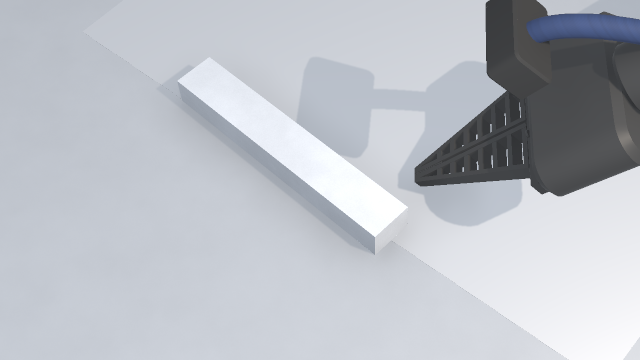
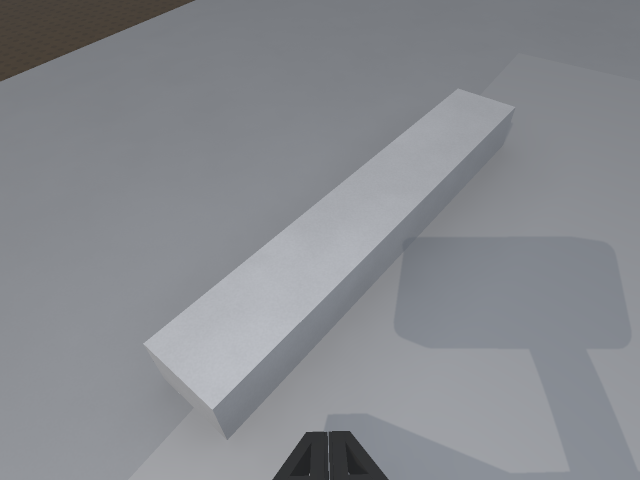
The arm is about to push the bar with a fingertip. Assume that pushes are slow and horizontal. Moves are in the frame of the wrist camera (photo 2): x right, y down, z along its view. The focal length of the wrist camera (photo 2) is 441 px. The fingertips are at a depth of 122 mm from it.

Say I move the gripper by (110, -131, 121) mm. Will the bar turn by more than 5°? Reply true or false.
false

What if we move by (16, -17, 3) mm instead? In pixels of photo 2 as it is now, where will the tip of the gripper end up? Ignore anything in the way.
(383, 378)
